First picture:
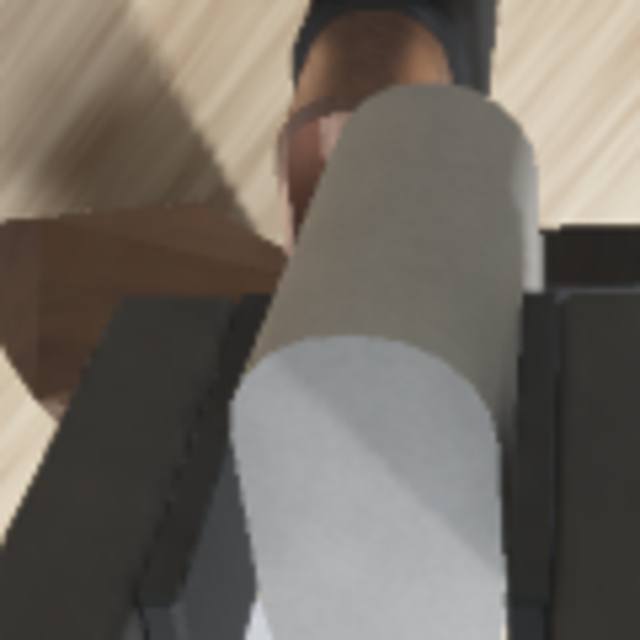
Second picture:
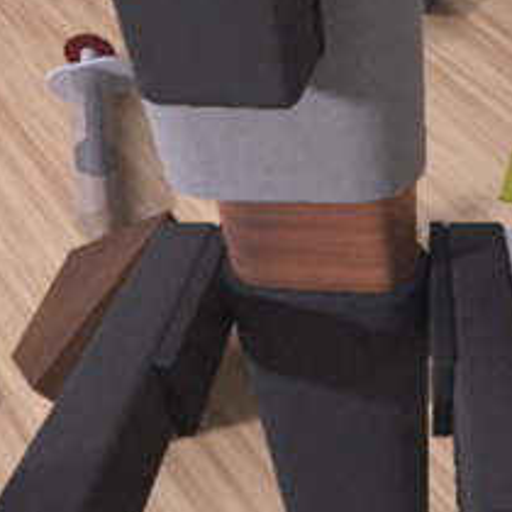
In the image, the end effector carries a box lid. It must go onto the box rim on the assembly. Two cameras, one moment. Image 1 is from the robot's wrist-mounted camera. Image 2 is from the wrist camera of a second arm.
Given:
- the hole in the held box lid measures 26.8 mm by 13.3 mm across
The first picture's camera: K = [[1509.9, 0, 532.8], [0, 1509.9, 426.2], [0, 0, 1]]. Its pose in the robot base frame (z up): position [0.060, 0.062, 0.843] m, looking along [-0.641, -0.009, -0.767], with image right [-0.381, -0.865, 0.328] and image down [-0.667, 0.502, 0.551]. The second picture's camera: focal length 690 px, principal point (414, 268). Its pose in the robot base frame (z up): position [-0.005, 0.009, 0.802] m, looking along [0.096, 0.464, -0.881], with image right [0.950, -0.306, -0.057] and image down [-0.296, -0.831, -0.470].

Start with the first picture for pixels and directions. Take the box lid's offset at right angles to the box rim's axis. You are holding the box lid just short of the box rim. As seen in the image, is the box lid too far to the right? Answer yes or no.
Yes
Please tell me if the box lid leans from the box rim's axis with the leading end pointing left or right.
right
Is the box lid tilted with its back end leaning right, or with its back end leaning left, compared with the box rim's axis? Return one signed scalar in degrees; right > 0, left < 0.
-3
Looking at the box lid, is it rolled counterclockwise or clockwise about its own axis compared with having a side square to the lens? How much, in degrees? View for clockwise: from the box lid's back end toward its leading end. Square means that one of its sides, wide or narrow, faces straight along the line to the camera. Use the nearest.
counterclockwise, 15°
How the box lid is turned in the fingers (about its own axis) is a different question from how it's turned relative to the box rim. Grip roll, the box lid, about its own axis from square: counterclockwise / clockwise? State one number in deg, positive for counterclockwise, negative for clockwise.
0
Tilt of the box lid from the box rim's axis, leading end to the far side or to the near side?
near side
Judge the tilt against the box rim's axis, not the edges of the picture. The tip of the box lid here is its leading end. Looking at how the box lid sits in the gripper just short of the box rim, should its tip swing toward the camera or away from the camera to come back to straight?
Its tip should swing 2° away from the camera.
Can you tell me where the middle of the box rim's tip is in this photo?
(362, 244)
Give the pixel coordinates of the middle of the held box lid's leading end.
(441, 252)
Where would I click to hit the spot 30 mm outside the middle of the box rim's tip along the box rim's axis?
(310, 461)
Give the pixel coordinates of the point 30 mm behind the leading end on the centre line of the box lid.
(385, 485)
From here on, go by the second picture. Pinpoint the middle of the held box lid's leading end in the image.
(297, 164)
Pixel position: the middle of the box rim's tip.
(310, 145)
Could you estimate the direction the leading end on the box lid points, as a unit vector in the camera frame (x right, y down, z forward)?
[0.04, 0.78, 0.62]
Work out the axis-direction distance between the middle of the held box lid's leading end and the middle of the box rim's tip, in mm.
2 mm
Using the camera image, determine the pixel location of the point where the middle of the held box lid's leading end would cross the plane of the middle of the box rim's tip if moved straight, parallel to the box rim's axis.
(299, 175)
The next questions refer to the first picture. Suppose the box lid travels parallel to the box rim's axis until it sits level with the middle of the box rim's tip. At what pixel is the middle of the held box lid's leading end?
(442, 243)
